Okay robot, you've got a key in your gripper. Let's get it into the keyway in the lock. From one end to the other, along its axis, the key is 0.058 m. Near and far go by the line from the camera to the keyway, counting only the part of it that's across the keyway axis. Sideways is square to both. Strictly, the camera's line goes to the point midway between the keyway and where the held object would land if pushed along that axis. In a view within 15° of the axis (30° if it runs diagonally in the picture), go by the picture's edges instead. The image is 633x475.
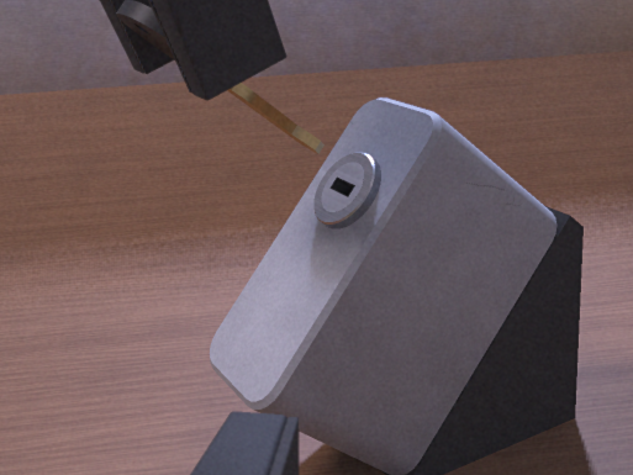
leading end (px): [318, 148]
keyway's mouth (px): [342, 186]
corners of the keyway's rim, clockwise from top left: [337, 176], [355, 185], [348, 197], [329, 188]
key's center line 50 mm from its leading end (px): [157, 29]
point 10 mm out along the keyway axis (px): [314, 166]
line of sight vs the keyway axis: 55°
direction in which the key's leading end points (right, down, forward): [0.68, 0.49, 0.54]
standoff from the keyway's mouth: 0.0096 m
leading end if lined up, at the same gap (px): [315, 167]
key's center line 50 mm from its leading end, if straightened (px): [157, 29]
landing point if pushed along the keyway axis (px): [345, 168]
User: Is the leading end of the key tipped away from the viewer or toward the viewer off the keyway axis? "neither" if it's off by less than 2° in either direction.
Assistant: neither
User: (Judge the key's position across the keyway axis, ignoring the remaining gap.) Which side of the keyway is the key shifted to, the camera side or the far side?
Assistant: The far side, 3.8 mm.
